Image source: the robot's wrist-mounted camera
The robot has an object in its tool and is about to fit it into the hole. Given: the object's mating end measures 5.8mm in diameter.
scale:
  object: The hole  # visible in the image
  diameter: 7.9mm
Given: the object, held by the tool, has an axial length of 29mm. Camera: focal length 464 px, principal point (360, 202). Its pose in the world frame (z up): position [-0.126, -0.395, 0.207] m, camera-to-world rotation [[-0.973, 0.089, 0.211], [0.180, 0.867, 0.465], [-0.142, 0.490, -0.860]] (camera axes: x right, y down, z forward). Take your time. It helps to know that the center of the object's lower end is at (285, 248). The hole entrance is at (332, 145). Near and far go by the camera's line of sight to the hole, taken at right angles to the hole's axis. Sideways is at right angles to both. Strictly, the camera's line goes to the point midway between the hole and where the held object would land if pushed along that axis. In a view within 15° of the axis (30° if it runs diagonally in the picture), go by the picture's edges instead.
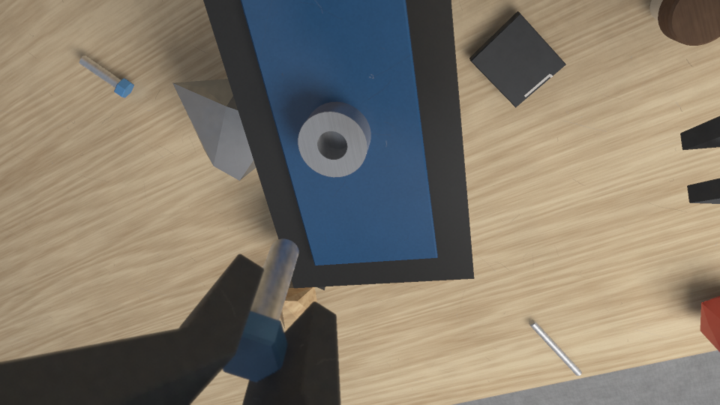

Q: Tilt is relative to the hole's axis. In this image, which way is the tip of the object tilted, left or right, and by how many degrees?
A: Left, 4 degrees
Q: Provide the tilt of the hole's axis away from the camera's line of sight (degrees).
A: 25
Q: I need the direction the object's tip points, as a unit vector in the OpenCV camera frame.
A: [0.06, -0.49, 0.87]
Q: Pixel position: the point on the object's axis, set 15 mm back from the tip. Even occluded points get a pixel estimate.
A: (268, 297)
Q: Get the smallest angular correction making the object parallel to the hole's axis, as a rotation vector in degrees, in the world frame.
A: [0, 5, 0]
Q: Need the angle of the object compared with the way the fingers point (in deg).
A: 5
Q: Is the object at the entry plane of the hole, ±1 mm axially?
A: No
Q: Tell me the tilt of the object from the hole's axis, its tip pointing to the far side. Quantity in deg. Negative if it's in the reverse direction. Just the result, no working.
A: +3
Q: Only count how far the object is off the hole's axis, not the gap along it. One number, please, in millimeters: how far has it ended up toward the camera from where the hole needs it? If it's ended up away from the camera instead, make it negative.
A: -10 mm
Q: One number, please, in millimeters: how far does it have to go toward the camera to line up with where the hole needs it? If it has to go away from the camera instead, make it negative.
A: +10 mm
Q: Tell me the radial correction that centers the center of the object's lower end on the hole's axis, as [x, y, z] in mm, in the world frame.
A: [-5.4, -8.7, 0.0]
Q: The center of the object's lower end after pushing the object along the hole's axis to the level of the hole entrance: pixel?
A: (319, 177)
